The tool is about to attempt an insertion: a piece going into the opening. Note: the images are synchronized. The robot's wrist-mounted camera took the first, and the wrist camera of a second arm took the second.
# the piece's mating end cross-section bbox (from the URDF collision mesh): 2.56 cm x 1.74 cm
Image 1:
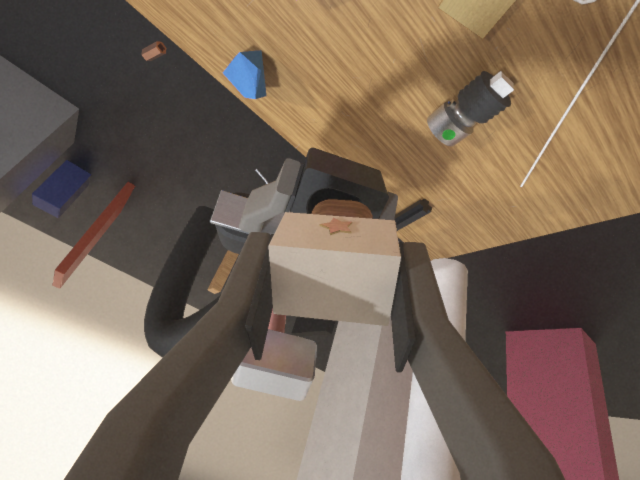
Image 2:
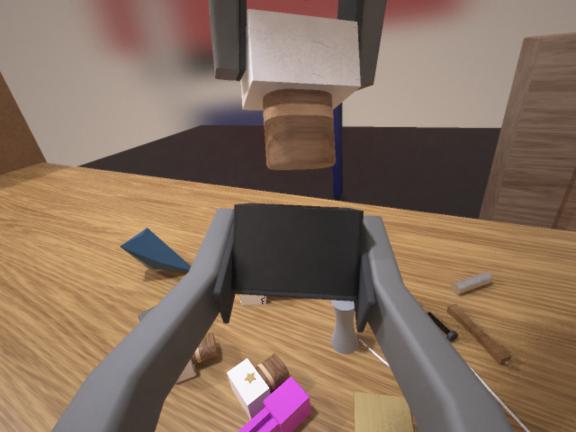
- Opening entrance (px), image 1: (336, 210)
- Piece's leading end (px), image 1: (341, 218)
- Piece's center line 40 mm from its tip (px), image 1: (333, 275)
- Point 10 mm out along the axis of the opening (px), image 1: (337, 221)
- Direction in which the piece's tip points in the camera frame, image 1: [0.13, -0.51, 0.85]
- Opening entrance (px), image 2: (298, 206)
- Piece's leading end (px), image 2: (301, 166)
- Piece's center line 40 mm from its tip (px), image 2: (294, 56)
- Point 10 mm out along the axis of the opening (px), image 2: (300, 178)
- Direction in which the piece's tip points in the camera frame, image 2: [0.06, 1.00, 0.03]
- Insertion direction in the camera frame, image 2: [-0.05, 1.00, 0.06]
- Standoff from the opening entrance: 15 mm
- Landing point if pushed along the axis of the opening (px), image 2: (299, 206)
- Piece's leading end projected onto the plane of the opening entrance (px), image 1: (341, 201)
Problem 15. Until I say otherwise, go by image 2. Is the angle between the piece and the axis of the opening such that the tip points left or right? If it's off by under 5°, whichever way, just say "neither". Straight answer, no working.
Right
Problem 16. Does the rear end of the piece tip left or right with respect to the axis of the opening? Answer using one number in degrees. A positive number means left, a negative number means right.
6
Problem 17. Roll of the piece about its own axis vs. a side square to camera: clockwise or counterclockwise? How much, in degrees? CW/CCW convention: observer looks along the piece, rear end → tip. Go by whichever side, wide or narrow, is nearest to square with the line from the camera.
Counterclockwise, 18°
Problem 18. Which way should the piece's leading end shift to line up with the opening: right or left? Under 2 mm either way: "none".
none
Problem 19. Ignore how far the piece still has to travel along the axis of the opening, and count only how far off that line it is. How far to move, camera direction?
5 mm toward the camera.
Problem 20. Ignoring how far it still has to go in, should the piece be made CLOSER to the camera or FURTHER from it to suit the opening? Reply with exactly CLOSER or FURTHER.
CLOSER
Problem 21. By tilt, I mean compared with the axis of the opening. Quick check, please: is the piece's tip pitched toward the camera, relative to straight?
Yes
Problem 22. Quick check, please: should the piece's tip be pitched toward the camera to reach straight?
No
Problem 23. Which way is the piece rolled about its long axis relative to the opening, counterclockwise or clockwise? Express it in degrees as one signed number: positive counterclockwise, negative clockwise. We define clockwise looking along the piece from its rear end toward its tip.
18
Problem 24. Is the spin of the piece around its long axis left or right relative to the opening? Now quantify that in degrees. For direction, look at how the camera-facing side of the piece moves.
Right, 18°
